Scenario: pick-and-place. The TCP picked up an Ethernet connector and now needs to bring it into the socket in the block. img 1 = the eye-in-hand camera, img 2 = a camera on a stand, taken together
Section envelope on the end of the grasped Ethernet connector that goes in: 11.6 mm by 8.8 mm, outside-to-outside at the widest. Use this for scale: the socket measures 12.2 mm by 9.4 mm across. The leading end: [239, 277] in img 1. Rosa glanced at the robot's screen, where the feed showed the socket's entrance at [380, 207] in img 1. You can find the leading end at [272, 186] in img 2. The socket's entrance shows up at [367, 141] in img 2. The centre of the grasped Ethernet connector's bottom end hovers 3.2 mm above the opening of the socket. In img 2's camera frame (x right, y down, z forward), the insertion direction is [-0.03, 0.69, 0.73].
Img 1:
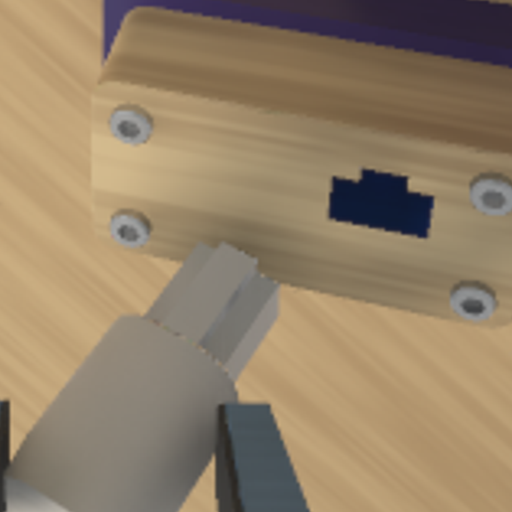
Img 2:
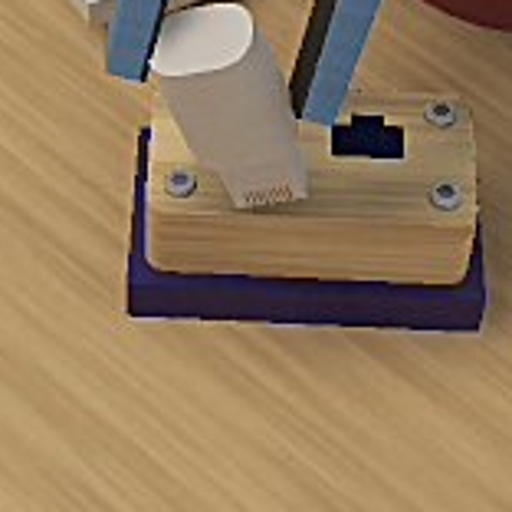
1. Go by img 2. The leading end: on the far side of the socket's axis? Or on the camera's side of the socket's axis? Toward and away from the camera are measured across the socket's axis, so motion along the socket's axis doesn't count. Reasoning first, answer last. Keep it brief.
Img 2: leading end at [272, 186], socket at [367, 141]
Img 1: leading end at [239, 277], socket at [380, 207]
Let g be the gap along the axis, d the offset away from img 2's camera, and s the offset to the right in img 2
s ≈ -14.9 mm
In img 2 it looks -9.4 mm out along the axis: 0.66 g + 0.75 d + 0.03 s = -9.4
In img 1 it looks 11.8 mm out along the axis: 0.7 g - 0.71 d + 0.06 s = 11.8
Solving: g = 3.2 mm, d = -14.7 mm
So: Camera's side
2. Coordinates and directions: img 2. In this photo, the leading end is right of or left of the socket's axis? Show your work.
Leading end at [272, 186], socket at [367, 141]
Gap along the axis ≈ 3.2 mm
Pushed straight in, it lands at [271, 199]
Its miss has a component of 89.5 px left
Scale that way ≈ 6.01 px/mm
Offset = 89.5 / 6.01 = 14.9 mm
So: Left
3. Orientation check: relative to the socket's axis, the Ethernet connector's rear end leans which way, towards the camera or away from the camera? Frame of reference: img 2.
Towards
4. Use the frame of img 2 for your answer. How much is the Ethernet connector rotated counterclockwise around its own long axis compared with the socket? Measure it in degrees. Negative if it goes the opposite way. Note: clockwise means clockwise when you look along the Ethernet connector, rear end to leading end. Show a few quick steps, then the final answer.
Across its leading end, its midline runs from [238, 192] to [306, 181]
Matched to the socket, that would run from [238, 192] to [306, 181]
So it's rolled about 0°
So: 0
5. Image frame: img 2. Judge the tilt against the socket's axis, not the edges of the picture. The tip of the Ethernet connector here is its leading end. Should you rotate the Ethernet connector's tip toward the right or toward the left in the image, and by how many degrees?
Toward the left, 18°
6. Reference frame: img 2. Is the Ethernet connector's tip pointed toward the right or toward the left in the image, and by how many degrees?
Toward the right, 18°
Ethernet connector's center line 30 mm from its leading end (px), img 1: [105, 467]
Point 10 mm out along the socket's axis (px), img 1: [371, 270]
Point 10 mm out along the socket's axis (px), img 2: [372, 101]
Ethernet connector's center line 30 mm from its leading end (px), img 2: [217, 75]
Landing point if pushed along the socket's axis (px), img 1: [244, 258]
